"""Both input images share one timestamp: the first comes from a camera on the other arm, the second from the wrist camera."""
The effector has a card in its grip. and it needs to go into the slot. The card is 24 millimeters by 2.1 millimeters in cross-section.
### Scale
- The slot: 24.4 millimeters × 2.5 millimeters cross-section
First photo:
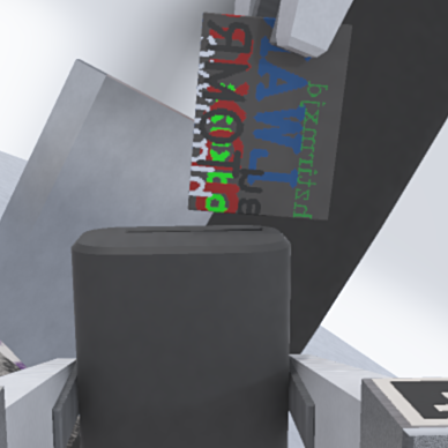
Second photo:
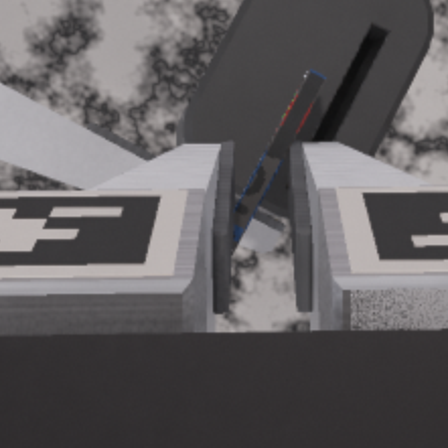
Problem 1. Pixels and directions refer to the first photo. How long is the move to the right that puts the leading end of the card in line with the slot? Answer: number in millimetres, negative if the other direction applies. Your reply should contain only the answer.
-11
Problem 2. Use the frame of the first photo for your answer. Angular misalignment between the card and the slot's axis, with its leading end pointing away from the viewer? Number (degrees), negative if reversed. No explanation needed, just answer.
3.3
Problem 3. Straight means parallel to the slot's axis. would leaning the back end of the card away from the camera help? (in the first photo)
yes
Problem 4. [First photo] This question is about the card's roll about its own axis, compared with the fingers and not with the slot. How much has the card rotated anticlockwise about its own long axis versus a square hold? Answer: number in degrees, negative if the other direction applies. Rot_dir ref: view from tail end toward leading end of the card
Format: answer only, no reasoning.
-28.8
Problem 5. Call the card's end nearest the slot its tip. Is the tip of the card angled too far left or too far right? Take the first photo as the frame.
Too far left
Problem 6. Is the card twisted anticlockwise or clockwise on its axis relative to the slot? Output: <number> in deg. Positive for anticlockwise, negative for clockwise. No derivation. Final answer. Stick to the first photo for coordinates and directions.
-0.3
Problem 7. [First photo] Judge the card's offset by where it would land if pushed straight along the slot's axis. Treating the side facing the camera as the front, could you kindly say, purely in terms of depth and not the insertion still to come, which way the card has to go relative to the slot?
Toward the back
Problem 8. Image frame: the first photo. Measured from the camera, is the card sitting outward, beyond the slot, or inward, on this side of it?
Inward
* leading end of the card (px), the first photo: (257, 214)
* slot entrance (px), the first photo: (194, 230)
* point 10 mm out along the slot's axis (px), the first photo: (194, 174)
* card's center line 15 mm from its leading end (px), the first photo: (266, 125)
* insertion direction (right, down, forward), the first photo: [0.01, 0.98, 0.22]
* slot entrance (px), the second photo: (338, 109)
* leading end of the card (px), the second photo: (267, 163)
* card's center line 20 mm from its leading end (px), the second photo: (266, 169)
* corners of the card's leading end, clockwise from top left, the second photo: (305, 76), (319, 83), (230, 250), (215, 242)
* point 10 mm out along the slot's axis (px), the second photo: (349, 105)
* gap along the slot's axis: 3 mm
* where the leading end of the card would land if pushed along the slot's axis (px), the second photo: (265, 163)
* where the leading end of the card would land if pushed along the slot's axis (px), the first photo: (257, 233)
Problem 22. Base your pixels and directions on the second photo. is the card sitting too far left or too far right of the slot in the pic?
too far left
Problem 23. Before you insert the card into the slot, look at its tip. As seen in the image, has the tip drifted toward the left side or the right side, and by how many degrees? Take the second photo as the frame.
The right side, 5.6 degrees
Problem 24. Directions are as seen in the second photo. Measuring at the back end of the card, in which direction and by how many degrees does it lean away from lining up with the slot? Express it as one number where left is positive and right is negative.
+5.6°
